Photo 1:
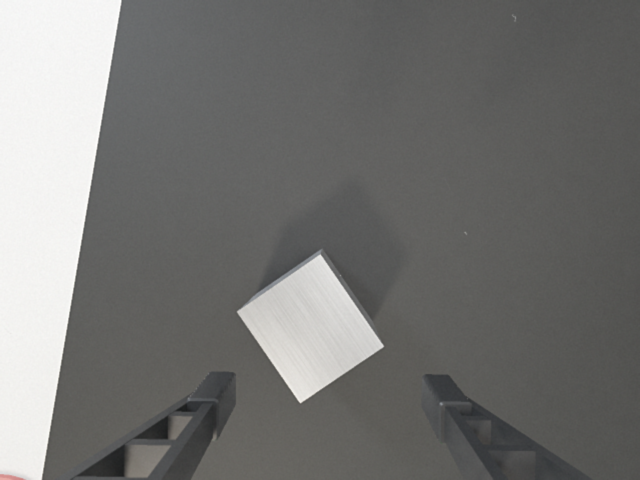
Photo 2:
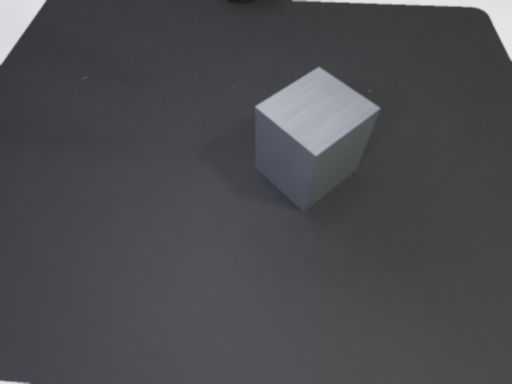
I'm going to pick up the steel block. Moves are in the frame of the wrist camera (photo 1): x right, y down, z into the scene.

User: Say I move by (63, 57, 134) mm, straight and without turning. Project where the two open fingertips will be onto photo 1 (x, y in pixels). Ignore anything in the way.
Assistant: (384, 414) and (480, 415)

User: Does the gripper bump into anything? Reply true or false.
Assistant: false
